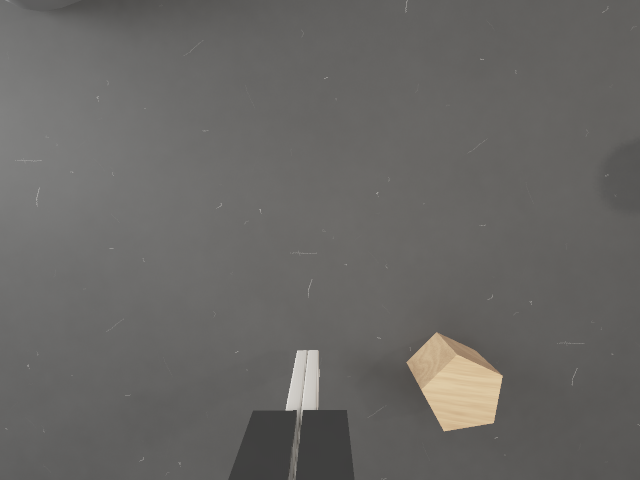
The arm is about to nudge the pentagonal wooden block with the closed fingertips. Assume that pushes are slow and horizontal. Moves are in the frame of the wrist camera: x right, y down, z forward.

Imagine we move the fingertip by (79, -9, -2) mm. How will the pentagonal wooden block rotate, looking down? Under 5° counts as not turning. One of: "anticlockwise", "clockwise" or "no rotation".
clockwise

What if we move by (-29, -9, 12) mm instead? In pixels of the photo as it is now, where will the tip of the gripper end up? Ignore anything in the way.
(257, 338)

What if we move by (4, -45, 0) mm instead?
(316, 277)

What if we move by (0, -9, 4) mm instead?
(308, 342)
